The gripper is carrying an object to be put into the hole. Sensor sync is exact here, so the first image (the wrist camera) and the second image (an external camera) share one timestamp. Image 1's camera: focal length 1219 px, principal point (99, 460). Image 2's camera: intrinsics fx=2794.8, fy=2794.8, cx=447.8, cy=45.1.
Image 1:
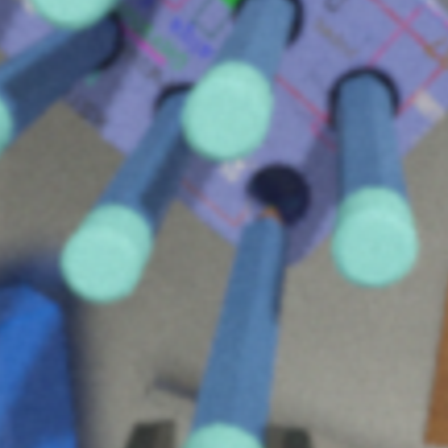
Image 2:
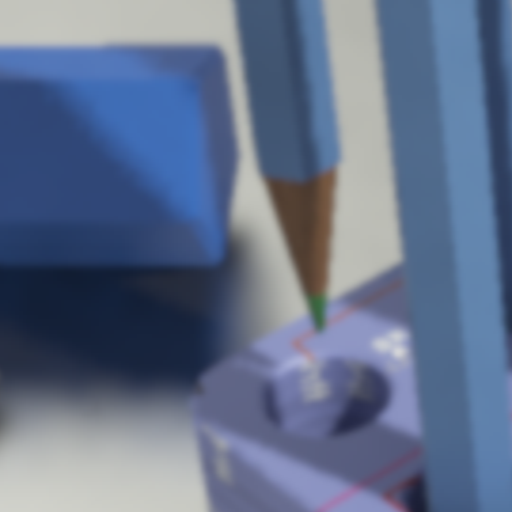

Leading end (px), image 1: (270, 209)
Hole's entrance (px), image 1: (276, 198)
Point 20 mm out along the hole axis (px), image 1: (271, 226)
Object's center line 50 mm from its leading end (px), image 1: (253, 295)
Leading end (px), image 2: (320, 330)
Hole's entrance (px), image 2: (327, 392)
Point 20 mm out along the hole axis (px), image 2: (307, 239)
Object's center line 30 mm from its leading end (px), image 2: (289, 89)
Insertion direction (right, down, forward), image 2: [0.08, 0.85, 0.53]
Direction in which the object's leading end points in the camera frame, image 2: [0.08, 0.85, 0.53]
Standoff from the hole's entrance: 7.7 mm
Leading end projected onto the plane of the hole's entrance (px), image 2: (327, 387)
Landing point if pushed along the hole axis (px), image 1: (272, 198)
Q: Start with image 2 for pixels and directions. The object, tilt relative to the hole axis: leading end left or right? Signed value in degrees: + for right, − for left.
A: 0
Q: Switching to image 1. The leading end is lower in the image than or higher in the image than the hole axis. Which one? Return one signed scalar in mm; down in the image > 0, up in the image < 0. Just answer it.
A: +0.2
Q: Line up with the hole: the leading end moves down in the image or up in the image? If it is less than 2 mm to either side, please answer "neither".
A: neither
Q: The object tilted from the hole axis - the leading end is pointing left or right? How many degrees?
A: 0°
